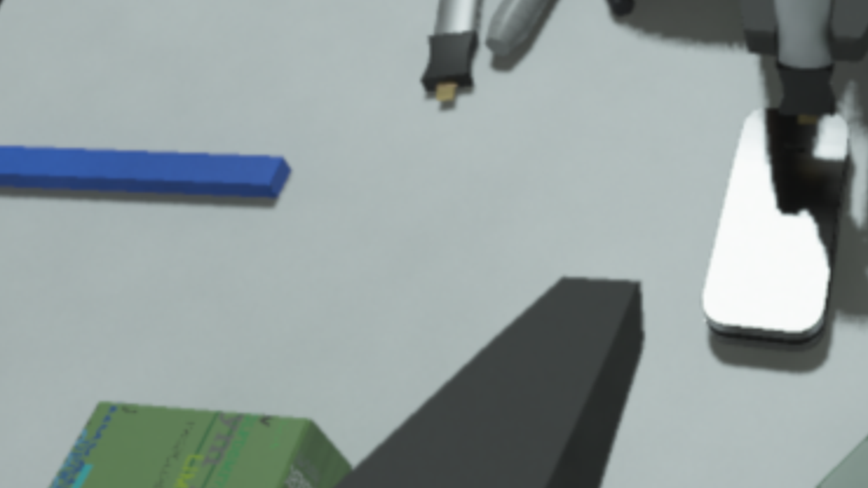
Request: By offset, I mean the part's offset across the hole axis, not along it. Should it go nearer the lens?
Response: Yes
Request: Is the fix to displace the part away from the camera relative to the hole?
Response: No
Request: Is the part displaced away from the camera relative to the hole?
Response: Yes
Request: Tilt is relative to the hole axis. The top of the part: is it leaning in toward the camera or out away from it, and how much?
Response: Out away from the camera, 2 degrees
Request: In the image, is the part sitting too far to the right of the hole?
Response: Yes
